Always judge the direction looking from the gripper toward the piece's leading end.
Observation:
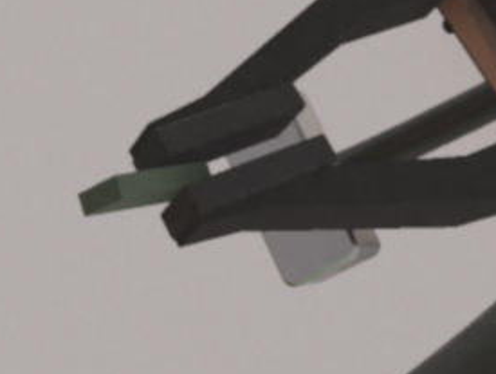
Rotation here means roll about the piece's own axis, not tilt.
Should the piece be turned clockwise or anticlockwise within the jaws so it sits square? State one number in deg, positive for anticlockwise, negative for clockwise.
-10.2
